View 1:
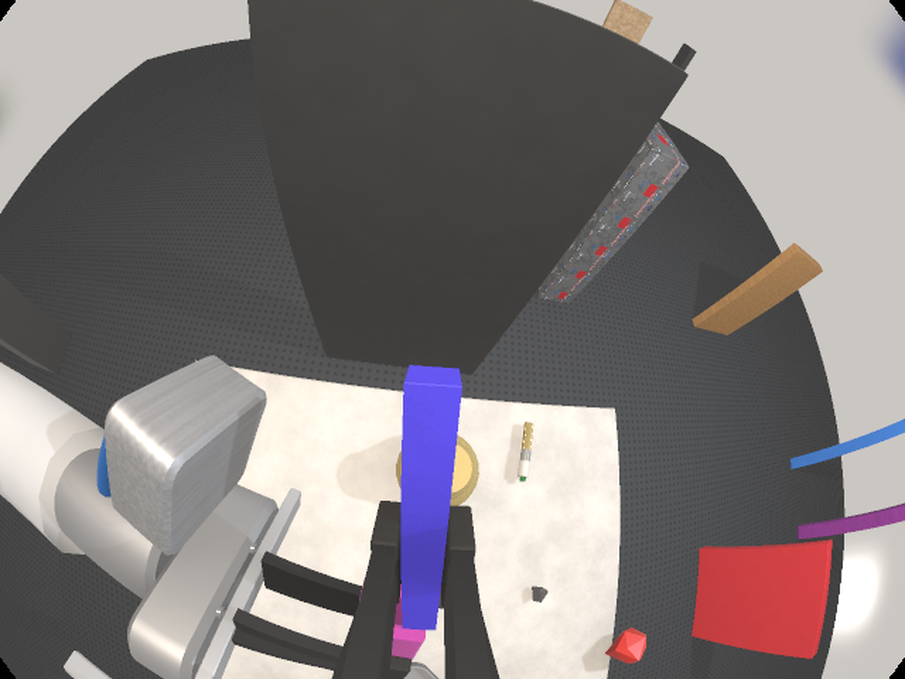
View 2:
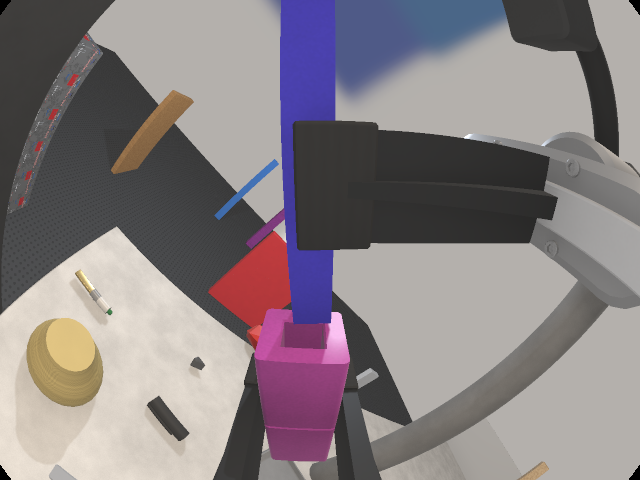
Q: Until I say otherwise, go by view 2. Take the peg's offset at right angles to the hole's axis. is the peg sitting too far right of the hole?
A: yes
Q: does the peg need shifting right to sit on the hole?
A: no
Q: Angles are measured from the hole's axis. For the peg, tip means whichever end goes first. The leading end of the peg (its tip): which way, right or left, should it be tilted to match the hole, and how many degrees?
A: Left, 4°
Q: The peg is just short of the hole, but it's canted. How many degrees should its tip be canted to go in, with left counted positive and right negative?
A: +4°
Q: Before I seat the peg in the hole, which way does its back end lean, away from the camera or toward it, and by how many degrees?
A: Toward the camera, by 10 degrees.
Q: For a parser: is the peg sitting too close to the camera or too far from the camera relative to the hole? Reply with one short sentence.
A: It is too far from the camera.
